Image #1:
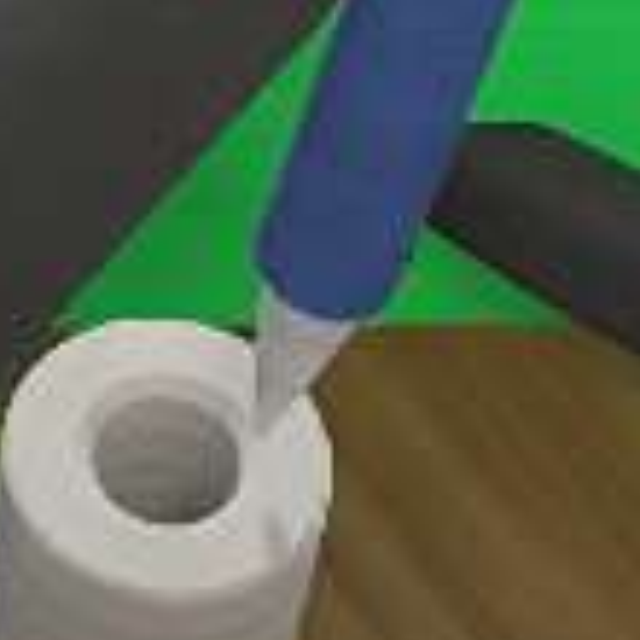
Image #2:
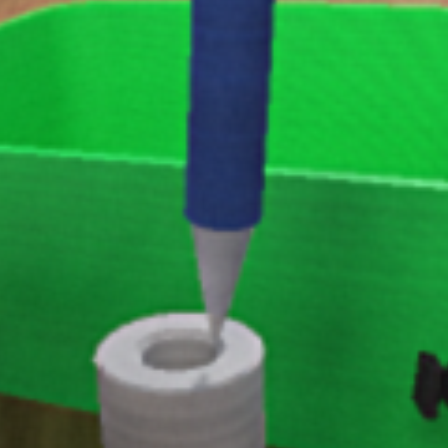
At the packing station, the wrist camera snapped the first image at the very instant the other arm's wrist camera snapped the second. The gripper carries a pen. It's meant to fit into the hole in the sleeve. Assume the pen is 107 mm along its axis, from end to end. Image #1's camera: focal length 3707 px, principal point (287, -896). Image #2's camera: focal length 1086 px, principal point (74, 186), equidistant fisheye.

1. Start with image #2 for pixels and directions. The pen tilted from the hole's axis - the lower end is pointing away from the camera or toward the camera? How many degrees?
3.1° away
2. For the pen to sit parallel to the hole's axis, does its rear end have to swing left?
Yes
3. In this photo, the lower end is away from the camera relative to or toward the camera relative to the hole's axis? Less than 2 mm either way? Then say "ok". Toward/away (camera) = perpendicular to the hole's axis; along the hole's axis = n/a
Toward
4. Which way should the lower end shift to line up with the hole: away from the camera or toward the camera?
Away
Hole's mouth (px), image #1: (168, 450)
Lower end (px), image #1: (258, 433)
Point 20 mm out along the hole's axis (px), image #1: (218, 208)
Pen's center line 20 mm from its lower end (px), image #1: (352, 194)
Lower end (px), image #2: (215, 339)
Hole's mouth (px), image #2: (179, 348)
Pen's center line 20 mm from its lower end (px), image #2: (225, 166)
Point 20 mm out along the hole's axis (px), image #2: (169, 178)
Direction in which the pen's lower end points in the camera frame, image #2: [0.00, 0.92, 0.38]
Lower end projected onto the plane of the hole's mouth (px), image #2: (215, 357)
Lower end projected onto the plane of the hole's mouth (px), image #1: (252, 458)
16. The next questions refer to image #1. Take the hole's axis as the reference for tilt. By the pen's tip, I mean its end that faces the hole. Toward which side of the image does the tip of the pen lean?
Left
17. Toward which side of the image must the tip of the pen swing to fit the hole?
Right
